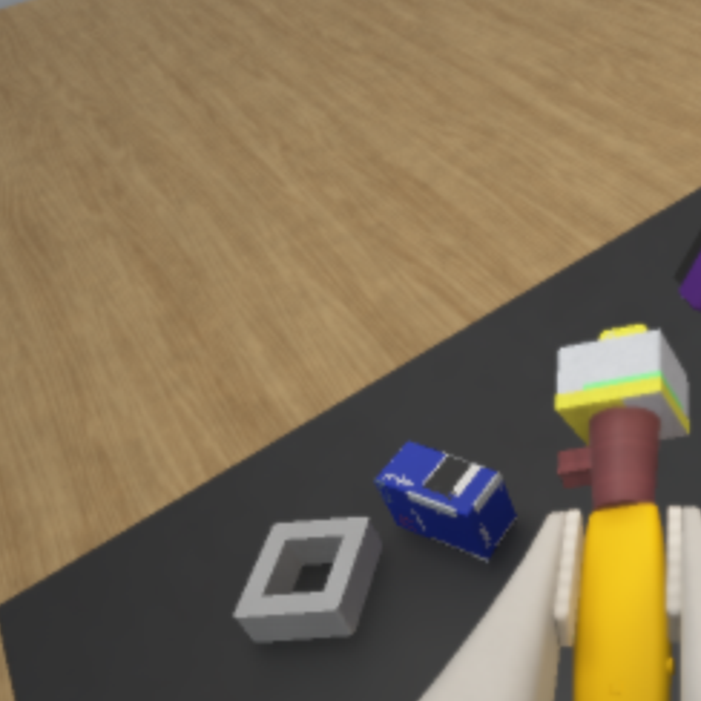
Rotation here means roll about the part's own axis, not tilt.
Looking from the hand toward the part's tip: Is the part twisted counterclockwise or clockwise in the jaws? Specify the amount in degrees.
counterclockwise, 14.2°
